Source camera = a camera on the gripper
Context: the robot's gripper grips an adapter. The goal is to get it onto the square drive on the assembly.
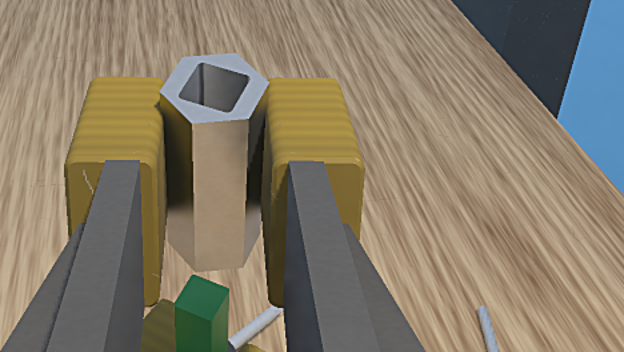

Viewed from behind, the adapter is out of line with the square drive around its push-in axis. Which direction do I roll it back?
Clockwise
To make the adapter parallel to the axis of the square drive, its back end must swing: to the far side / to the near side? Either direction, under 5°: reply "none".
none
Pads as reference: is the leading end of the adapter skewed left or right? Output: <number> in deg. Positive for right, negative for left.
0.1
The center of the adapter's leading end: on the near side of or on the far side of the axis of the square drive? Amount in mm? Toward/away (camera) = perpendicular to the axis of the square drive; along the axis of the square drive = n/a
1.2 mm to the far side
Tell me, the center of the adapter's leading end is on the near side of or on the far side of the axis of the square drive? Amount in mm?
1.2 mm to the far side
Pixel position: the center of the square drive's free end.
(201, 297)
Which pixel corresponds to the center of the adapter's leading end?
(214, 238)
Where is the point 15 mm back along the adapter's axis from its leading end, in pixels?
(214, 167)
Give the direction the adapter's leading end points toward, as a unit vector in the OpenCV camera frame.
[0.00, 0.67, 0.74]
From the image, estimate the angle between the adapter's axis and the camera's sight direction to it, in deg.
37.5
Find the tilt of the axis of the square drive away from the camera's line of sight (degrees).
34.9
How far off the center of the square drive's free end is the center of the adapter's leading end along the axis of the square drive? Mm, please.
12.4 mm
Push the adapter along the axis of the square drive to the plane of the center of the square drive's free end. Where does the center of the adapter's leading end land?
(214, 290)
